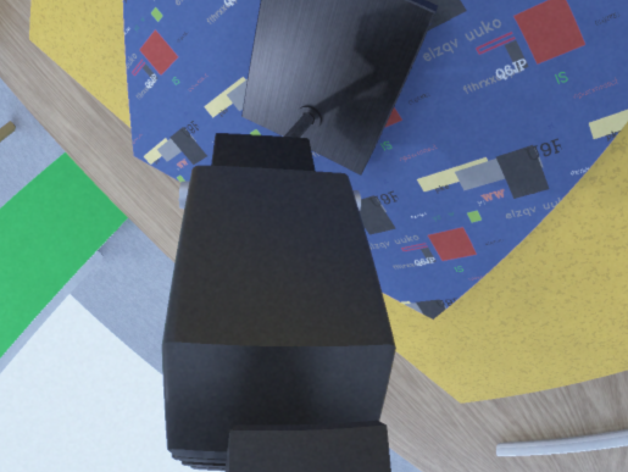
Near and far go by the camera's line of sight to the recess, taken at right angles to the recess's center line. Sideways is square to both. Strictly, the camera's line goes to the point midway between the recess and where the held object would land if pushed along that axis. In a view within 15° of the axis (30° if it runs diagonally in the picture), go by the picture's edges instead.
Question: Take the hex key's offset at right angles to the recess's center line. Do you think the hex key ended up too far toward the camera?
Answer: Yes
